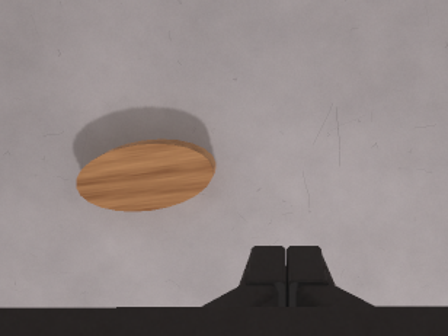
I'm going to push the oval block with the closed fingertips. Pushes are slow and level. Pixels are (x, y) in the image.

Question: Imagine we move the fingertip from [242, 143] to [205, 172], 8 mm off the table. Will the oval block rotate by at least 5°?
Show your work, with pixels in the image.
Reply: In the image, it goes mostly left.
The center of mass is at [147, 175].
The push's line passes below the center of mass.
Pushing left, below the center of mass, turns it clockwise.
Answer: Yes
